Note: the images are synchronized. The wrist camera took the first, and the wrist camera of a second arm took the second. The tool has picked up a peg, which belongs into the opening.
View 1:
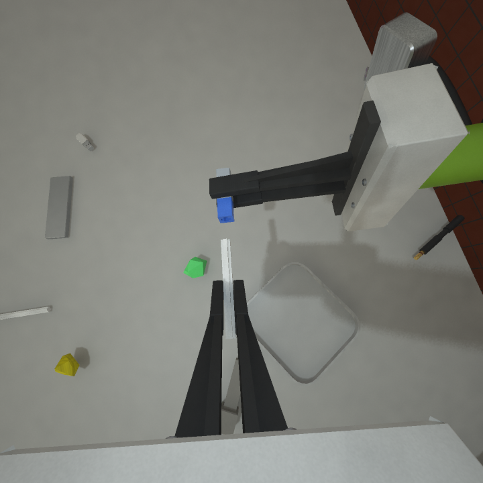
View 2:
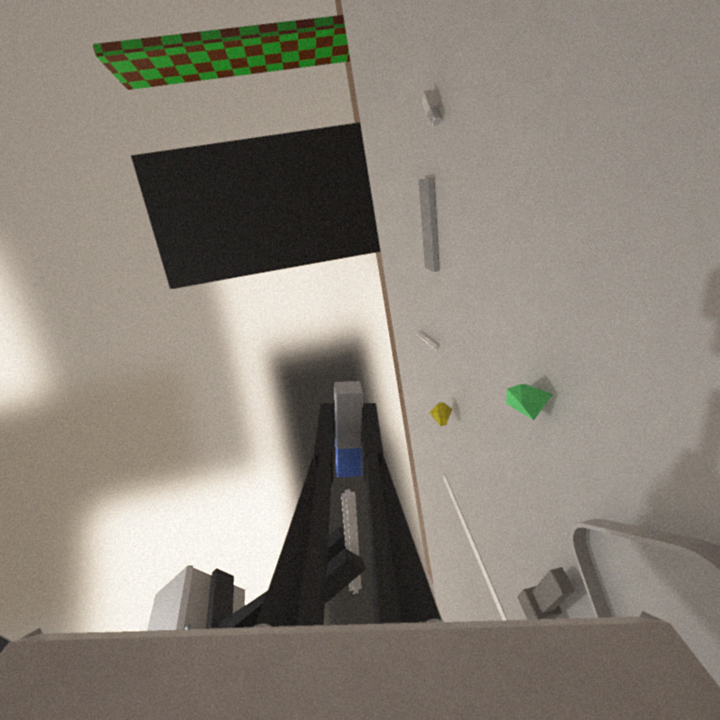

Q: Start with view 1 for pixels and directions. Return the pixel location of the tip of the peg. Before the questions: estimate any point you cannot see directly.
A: (225, 240)
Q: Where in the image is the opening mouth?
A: (226, 219)
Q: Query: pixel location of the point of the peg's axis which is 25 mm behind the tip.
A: (227, 271)
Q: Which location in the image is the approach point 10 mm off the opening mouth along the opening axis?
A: (226, 230)
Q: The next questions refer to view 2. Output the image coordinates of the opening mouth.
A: (348, 468)
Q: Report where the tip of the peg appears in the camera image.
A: (348, 494)
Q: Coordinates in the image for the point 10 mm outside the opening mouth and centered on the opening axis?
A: (348, 484)
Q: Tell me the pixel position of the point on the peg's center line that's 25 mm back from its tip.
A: (350, 529)
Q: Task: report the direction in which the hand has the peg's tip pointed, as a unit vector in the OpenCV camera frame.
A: [-0.05, -0.92, -0.39]
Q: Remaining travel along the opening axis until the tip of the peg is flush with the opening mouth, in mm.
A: 18 mm
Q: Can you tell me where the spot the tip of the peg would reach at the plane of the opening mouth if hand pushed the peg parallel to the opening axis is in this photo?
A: (348, 466)
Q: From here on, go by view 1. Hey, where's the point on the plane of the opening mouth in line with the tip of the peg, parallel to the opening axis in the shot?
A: (224, 219)
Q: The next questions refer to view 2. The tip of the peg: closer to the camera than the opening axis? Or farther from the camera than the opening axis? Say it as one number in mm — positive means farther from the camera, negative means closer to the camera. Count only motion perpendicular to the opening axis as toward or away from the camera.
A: 1
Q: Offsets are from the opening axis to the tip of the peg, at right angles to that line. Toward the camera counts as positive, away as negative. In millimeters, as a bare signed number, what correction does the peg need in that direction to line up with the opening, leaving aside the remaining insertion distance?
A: 1
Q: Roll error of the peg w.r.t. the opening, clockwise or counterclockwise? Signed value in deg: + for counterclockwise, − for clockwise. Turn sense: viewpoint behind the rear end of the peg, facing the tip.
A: -3
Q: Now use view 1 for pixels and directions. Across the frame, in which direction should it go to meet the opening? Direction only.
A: right
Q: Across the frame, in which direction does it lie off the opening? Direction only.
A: left
